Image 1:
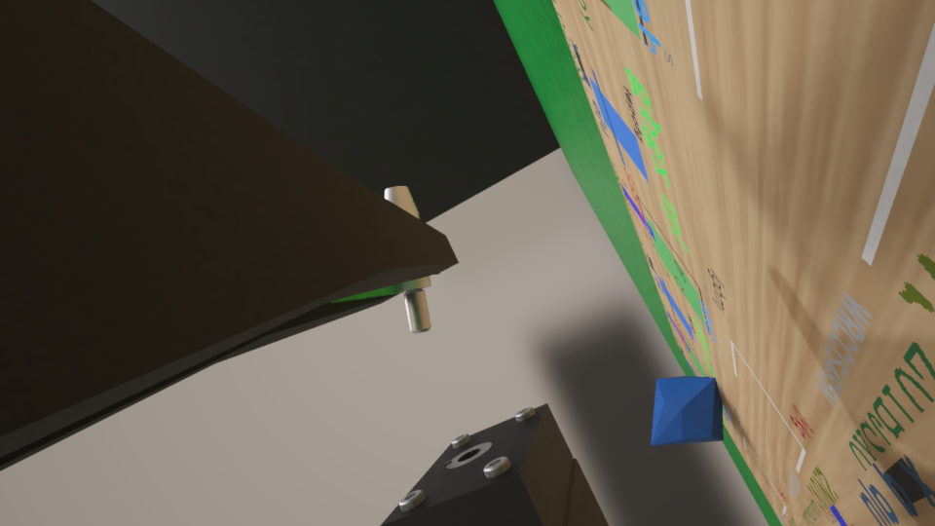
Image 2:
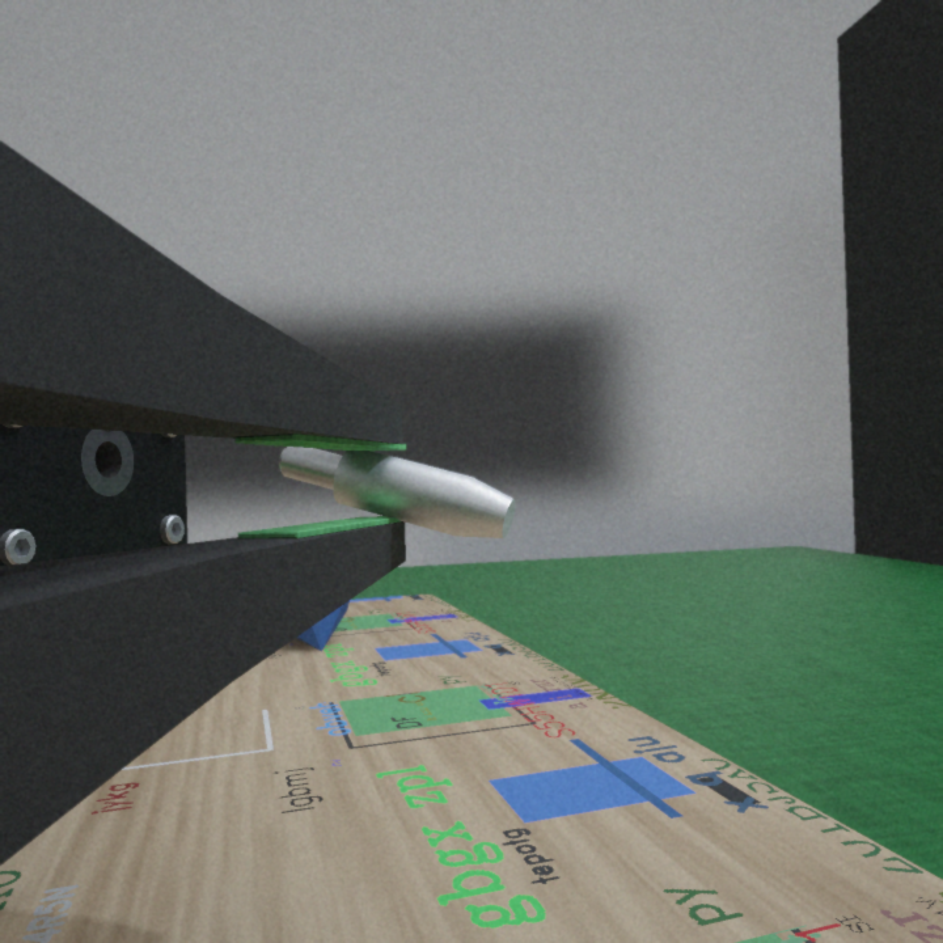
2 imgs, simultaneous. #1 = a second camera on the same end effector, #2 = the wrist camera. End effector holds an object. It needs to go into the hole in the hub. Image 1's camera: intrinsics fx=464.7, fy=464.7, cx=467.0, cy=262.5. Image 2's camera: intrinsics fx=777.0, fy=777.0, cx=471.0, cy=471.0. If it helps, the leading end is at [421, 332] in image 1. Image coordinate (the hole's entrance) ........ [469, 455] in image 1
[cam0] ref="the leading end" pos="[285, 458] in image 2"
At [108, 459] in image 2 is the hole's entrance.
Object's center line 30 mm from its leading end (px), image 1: [401, 217]

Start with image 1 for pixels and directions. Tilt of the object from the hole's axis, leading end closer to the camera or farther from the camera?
Farther

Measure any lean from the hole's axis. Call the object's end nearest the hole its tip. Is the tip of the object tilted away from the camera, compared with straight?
Yes
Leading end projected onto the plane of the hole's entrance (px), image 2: [118, 465]
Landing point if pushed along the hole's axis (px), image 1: [475, 450]
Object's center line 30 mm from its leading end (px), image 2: [461, 506]

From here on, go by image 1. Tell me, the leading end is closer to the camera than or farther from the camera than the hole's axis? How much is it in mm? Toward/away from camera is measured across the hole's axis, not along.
Farther, 1.7 mm

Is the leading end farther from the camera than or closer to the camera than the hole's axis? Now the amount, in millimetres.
Farther, 1.7 mm

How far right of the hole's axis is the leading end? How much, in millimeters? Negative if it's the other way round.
1.8
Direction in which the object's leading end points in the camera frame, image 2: [-0.93, -0.24, 0.26]
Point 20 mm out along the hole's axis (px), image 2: [212, 455]

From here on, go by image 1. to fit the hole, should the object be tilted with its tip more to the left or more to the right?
right
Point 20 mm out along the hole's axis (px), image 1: [434, 378]

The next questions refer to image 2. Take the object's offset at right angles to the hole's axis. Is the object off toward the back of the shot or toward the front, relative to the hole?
Toward the back

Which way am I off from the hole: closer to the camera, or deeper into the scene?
Deeper into the scene.

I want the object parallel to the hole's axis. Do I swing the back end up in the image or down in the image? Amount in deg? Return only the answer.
Up, 15.7°

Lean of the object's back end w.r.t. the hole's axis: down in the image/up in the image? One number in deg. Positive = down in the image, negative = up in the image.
15.7
